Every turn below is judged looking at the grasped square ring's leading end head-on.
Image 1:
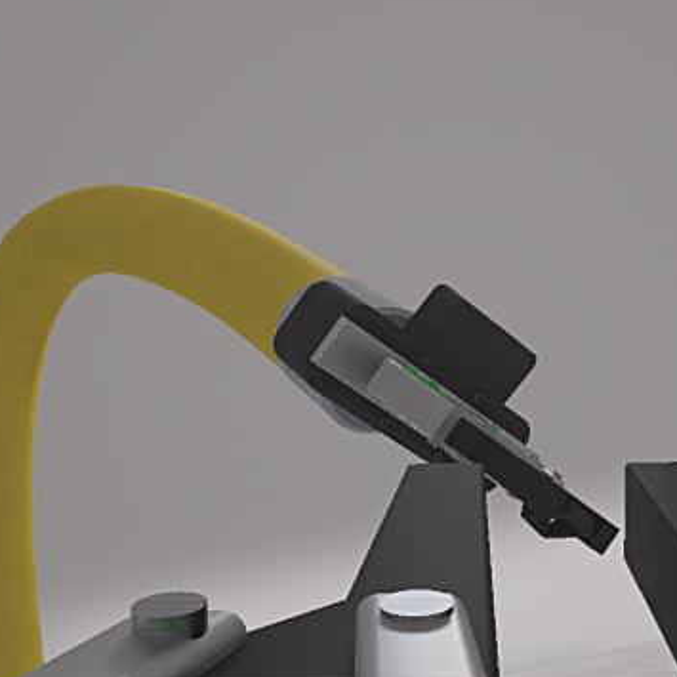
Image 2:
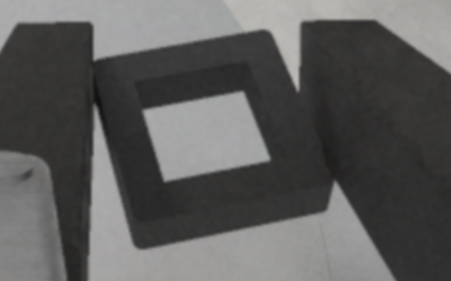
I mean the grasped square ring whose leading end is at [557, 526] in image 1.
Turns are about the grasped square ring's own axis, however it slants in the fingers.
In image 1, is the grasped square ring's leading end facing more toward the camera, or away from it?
Toward
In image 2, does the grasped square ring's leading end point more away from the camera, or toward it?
Away
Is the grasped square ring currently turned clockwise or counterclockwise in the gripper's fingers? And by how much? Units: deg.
Clockwise, 12°
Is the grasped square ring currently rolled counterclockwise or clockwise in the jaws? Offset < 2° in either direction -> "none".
Clockwise
